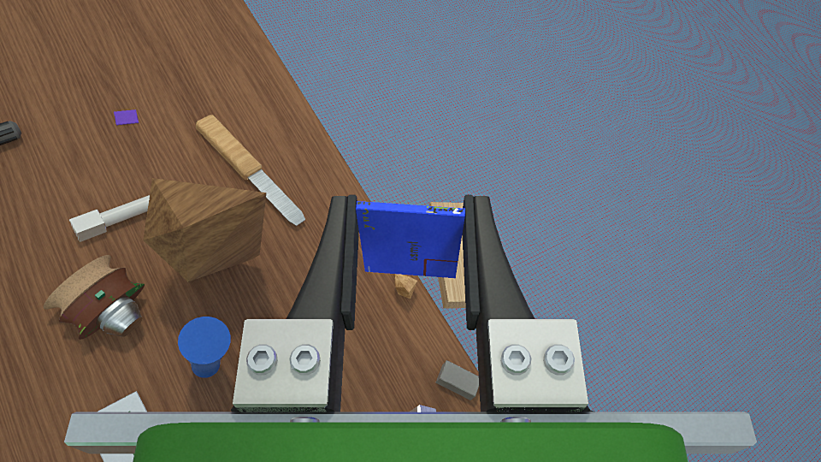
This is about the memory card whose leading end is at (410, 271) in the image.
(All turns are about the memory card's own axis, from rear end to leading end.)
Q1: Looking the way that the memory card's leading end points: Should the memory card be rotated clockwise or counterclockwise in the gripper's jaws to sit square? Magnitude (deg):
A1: counterclockwise, 5°

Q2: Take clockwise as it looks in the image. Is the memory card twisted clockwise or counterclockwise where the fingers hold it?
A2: clockwise

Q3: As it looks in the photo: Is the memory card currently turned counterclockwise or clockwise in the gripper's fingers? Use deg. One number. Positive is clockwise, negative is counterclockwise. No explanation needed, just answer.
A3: +5
